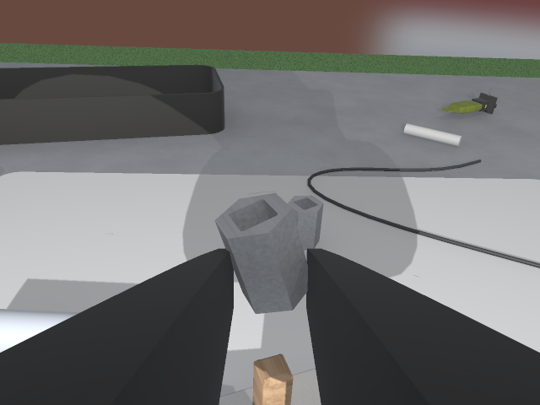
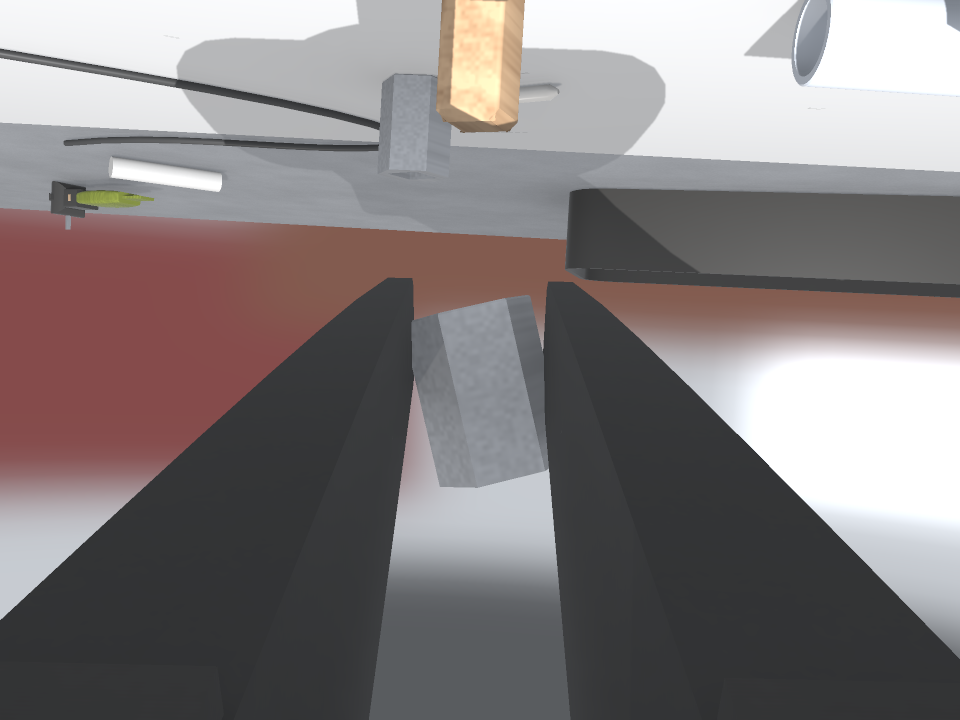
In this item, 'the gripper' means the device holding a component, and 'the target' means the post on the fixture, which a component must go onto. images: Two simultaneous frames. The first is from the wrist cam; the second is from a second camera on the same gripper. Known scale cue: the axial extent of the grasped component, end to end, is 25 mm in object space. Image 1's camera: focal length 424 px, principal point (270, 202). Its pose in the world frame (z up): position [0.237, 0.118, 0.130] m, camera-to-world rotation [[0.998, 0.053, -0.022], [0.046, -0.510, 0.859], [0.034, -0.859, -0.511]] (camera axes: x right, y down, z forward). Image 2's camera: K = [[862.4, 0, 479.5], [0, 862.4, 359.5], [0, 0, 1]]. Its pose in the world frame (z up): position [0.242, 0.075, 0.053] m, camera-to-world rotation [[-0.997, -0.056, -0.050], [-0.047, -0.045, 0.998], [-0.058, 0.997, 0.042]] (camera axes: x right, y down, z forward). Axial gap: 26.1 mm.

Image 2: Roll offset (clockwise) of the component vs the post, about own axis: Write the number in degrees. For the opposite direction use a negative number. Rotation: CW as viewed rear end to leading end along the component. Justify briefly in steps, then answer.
Across its leading end, its midline runs from (417, 320) to (518, 296)
Matched to the post, that would run from (415, 320) to (519, 295)
So it's rolled about 4° counterclockwise
Answer: -4
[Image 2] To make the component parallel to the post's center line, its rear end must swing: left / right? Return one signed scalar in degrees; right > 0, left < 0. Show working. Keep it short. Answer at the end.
Leading end at (466, 308)
20 mm back along its center line: (495, 437)
If it were straight, that would be at (458, 440)
The difference has a component of 36.9 px right
At about 6.6 px/mm, that's 36.9 / 6.6 = 5.6 mm
Its rear end leans asin(5.6 / 20) = 16° that way, so its leading end points left
Answer: -16
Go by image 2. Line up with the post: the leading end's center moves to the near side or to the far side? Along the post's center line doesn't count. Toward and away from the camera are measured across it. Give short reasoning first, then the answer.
Image 2: leading end at (466, 308), post at (476, 126)
Image 1: leading end at (277, 289), post at (273, 366)
Let g be the gap along the axis, d the offset away from image 2's camera, and s the offset to the right in image 2
s ≈ 0.0 mm
In image 2 it looks 26.5 mm out along the axis: 0.98 g + 0.22 d = 26.5
In image 1 it looks 19.8 mm out along the axis: 0.62 g + 0.79 d - 0.03 s = 19.8
Solving: g = 26.0 mm, d = 4.7 mm
Answer: near side
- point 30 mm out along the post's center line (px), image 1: (277, 290)
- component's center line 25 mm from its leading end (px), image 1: (252, 215)
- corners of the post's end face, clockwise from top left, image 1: (256, 359), (280, 352), (290, 373), (265, 381)
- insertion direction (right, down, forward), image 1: [-0.03, 0.86, 0.51]
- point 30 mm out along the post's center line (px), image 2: (465, 335)
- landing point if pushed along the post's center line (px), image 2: (476, 133)
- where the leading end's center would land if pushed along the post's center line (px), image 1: (273, 353)
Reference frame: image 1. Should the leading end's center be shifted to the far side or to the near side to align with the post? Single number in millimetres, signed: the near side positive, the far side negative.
4.7
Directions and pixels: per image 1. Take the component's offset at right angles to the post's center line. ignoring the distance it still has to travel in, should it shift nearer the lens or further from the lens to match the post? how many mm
nearer the lens, 4.7 mm
